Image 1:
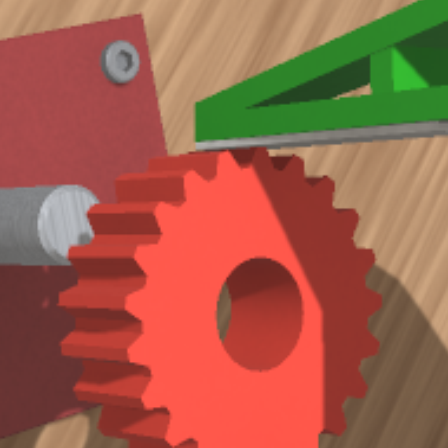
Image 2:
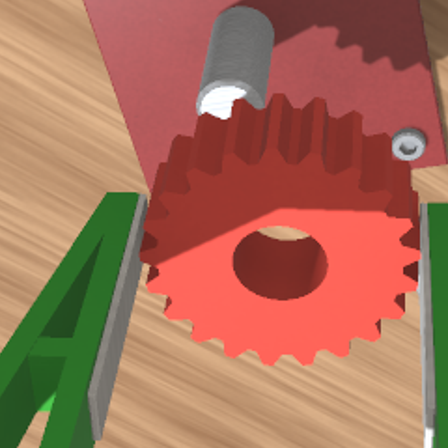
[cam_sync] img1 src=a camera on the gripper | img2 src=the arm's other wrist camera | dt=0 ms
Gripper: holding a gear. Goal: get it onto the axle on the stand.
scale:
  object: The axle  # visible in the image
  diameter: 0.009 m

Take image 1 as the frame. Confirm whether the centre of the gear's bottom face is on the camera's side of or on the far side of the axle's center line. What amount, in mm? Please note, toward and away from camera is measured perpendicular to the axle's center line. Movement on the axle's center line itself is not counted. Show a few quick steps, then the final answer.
Image 1: leading end at [189, 310], axle at [75, 225]
Image 2: leading end at [286, 204], axle at [229, 110]
Let g be the gap along the axis, d the offset away from image 1's camera, and s the offset downward in image 1
s ≈ 8.7 mm
In image 1 it looks 11.2 mm out along the axis: 0.55 g + 0.84 d - 0.04 s = 11.2
In image 2 it looks 9.9 mm out along the axis: 0.57 g - 0.82 d - 0.11 s = 9.9
Solving: g = 20.0 mm, d = 0.7 mm
Answer: far side, 0.7 mm
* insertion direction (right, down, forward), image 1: [-0.53, 0.00, 0.85]
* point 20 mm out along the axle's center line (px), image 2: [213, 204]
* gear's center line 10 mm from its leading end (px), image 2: [280, 258]
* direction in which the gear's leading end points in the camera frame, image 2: [0.02, -0.56, 0.83]
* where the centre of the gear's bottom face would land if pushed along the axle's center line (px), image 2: [295, 110]
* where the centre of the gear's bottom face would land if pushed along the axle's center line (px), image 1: [79, 304]
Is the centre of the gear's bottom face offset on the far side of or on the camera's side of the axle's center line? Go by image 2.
camera's side
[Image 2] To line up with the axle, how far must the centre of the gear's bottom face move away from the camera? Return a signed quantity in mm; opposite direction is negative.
1.5
